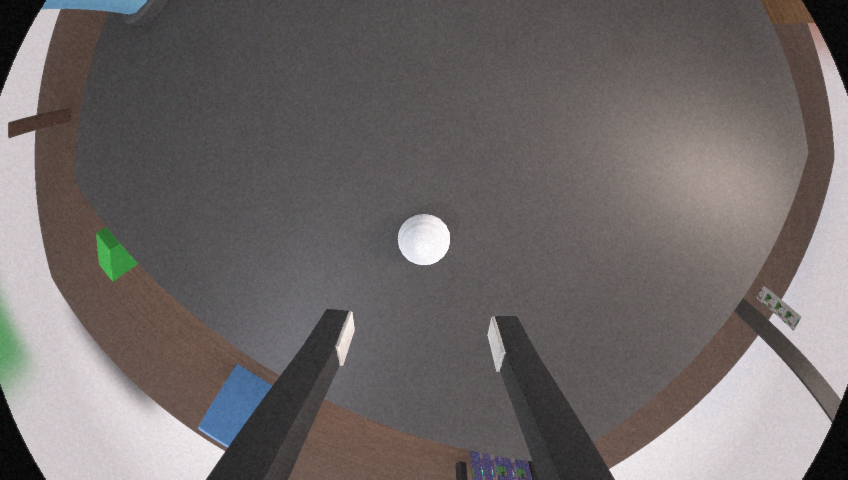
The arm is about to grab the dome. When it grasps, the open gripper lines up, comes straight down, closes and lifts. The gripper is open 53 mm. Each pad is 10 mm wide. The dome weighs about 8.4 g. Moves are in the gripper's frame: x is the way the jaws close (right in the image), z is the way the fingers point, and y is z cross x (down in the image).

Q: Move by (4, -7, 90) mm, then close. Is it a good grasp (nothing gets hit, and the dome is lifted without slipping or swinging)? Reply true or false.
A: false

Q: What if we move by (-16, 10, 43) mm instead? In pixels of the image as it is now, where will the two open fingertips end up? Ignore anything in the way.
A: (344, 282) and (441, 287)

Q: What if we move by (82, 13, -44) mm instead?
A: (584, 429) and (680, 397)
